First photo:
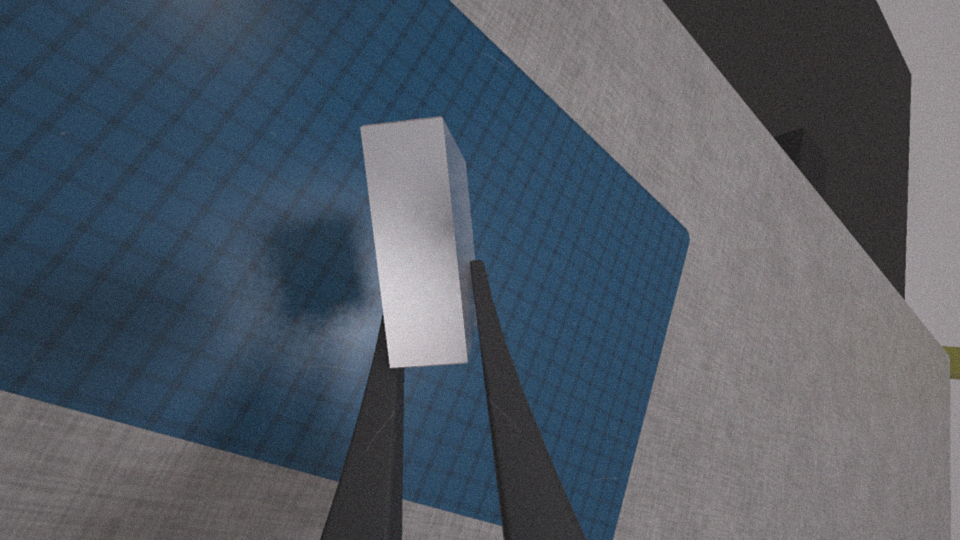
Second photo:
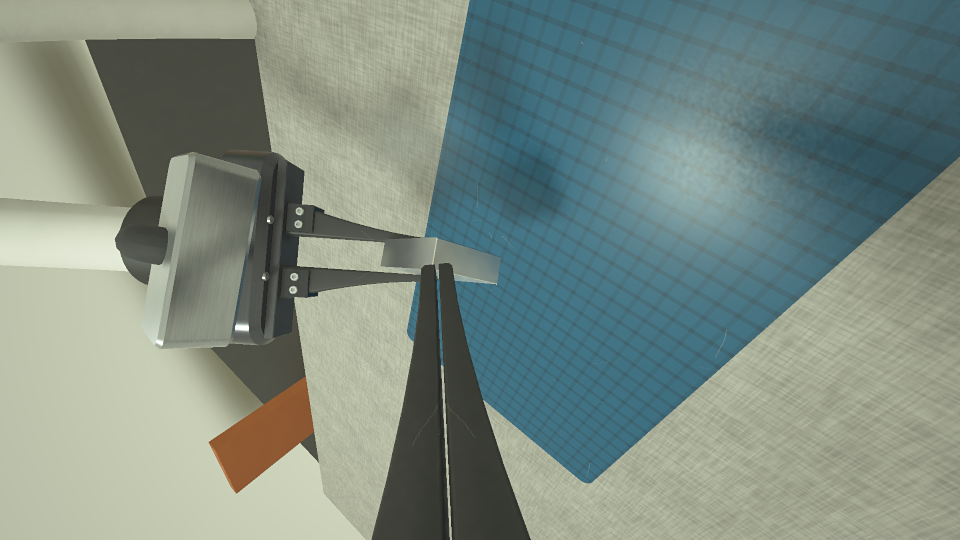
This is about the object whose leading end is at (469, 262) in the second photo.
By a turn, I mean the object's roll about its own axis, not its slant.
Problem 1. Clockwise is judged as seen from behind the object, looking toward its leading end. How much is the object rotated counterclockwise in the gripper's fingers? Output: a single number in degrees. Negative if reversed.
7
